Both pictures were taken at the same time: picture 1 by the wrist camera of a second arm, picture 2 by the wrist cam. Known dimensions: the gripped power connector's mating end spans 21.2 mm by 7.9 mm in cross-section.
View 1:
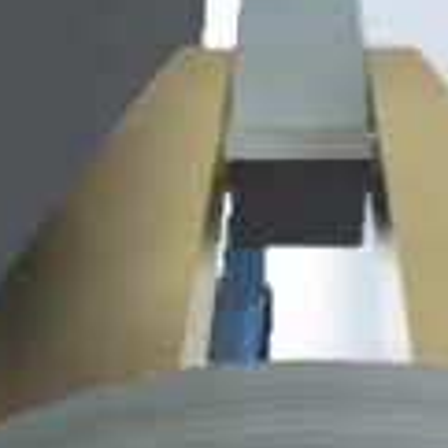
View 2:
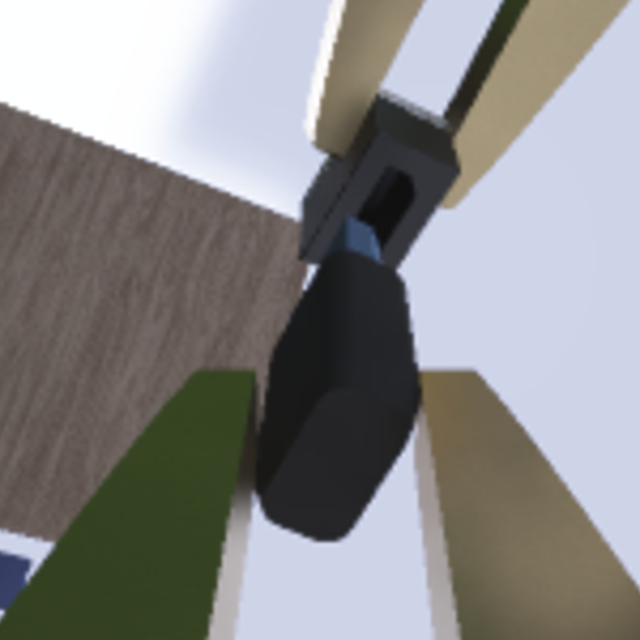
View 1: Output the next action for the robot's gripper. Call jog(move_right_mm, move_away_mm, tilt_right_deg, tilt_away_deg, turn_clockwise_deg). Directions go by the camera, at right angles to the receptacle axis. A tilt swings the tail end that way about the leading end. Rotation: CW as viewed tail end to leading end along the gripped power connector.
jog(9.4, -1.0, 6, 7, 0)
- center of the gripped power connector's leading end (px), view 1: (244, 259)
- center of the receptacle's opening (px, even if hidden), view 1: (299, 161)
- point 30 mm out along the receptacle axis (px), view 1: (298, 271)
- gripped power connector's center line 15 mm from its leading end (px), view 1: (237, 316)
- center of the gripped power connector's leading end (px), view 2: (338, 276)
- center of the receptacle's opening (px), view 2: (379, 217)
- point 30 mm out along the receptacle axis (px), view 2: (389, 305)
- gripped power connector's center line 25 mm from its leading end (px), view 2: (337, 345)
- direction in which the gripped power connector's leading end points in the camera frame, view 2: [-0.08, -0.38, 0.92]
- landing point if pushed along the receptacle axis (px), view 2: (335, 199)
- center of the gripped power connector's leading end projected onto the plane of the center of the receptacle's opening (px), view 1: (239, 159)
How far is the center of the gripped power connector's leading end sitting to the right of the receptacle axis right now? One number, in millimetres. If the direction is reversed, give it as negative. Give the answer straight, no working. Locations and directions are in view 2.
-8.3
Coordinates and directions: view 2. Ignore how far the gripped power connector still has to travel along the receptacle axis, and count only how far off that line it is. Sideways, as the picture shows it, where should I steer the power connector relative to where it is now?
Further right
